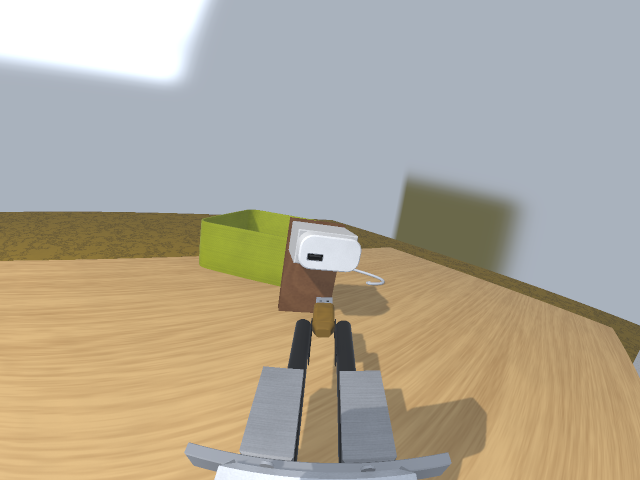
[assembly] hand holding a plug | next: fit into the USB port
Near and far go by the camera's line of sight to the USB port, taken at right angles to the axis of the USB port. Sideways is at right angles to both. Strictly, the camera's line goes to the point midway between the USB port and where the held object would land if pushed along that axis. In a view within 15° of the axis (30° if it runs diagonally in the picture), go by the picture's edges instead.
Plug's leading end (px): (324, 299)
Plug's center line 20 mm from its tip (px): (323, 314)
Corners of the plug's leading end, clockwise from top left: (316, 296), (332, 297), (332, 302), (316, 302)
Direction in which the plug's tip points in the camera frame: [0.03, -0.30, 0.95]
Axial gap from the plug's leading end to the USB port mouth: 28.4 mm
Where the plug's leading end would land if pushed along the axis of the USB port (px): (316, 285)
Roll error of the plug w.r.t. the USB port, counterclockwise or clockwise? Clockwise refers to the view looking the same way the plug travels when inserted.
Counterclockwise
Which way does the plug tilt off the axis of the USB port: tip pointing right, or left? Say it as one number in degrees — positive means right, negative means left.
14.4
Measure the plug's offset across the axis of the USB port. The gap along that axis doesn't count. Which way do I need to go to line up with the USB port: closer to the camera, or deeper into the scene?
Closer to the camera.
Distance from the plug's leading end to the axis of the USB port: 25.0 mm
